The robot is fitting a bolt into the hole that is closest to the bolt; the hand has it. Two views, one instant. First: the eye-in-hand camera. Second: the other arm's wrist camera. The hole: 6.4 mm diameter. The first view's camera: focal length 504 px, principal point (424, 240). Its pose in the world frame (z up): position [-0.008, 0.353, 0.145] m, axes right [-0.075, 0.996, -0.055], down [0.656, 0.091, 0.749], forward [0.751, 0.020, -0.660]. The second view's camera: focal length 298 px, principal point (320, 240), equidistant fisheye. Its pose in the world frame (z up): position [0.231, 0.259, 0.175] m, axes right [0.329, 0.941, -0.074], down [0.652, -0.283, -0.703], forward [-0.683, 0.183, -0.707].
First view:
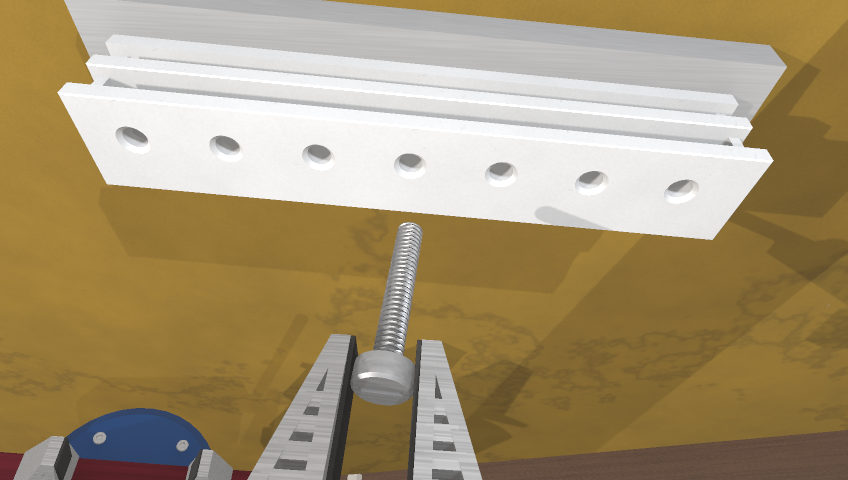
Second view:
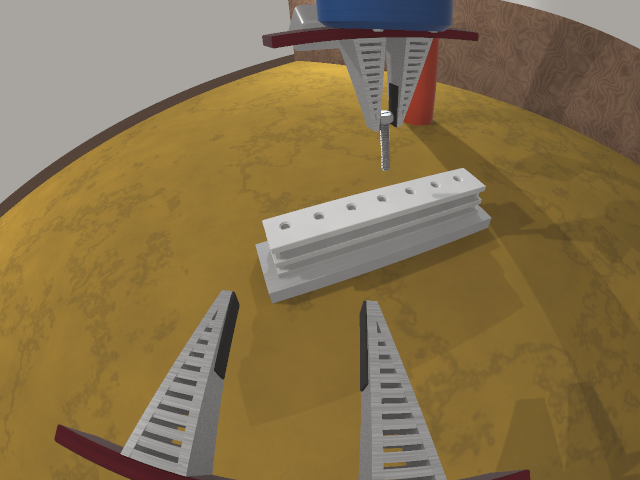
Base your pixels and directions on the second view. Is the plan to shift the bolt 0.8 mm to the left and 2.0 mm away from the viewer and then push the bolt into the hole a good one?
Not yet. That move goes the wrong way. Swing the bolt's rear end 4 degrees to the right, pivoting on its tip. Shift the bolt 0.8 mm to the left and 2.0 mm toward the viewer. Then slide it straight in.
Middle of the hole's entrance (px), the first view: (410, 166)
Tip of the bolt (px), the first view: (410, 230)
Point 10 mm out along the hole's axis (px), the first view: (407, 192)
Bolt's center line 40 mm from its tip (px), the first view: (381, 387)
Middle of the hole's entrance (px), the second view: (382, 198)
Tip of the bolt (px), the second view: (385, 168)
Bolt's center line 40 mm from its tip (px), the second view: (384, 114)
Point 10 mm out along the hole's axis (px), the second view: (383, 187)
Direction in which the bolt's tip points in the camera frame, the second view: [0.14, 0.72, 0.68]
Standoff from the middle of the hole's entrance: 24.2 mm
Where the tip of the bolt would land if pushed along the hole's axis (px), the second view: (383, 196)
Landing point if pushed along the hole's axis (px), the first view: (417, 163)
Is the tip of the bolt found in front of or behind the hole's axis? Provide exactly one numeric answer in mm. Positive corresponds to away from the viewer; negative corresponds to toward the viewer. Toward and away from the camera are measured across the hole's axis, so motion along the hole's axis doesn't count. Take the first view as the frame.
-1.4
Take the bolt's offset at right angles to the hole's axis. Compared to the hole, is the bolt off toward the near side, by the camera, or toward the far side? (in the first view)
Toward the near side, 1.4 mm.
